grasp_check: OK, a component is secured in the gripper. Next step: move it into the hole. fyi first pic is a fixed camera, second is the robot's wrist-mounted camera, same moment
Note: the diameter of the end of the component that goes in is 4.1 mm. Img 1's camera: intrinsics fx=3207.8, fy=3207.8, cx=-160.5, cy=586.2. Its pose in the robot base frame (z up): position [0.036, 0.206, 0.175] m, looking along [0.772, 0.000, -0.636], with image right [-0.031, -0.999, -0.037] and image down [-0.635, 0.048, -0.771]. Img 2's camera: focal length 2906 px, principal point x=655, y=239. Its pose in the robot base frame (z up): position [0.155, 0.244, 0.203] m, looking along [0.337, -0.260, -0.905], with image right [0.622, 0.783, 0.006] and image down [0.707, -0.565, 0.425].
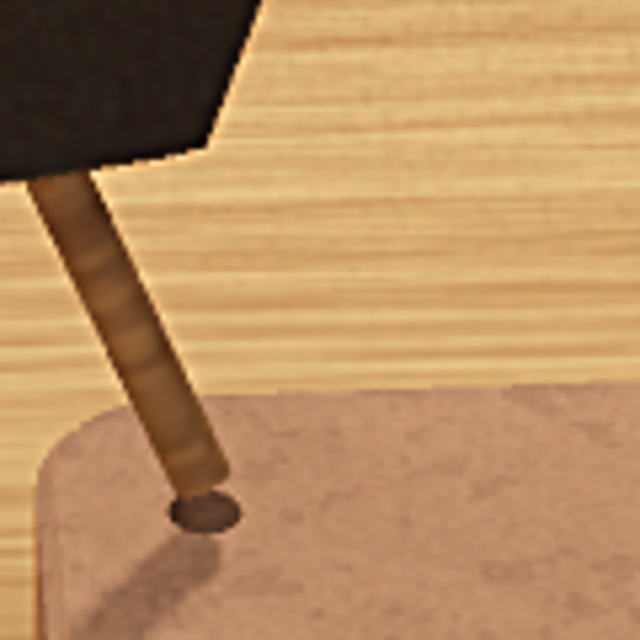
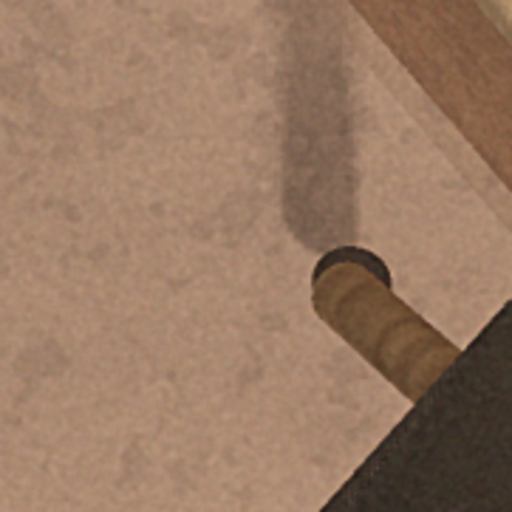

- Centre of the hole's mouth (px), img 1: x=204, y=511
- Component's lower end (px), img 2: x=343, y=293
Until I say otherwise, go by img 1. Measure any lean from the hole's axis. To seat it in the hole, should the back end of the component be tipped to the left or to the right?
right
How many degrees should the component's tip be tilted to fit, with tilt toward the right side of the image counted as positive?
-26°
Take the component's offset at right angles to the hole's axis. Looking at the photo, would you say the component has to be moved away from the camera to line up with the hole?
Yes
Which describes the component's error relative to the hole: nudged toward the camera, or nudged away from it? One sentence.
It's nudged toward the camera.
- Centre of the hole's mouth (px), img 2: x=351, y=282
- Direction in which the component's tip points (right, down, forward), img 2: [-0.47, -0.32, 0.82]
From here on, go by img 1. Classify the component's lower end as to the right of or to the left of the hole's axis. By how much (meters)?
0.000 m
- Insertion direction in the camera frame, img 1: [0.04, 0.77, 0.64]
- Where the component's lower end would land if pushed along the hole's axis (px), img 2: x=347, y=270
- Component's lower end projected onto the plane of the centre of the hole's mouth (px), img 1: x=201, y=518
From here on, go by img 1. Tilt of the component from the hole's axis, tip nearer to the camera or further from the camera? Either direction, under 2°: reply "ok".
Nearer
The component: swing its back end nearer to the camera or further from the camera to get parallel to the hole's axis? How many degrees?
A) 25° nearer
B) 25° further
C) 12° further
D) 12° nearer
D
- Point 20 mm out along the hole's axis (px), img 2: x=320, y=438
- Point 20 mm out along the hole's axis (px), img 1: x=215, y=265
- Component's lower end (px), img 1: x=202, y=480
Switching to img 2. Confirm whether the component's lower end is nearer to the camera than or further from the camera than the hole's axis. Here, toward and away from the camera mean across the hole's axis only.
Nearer
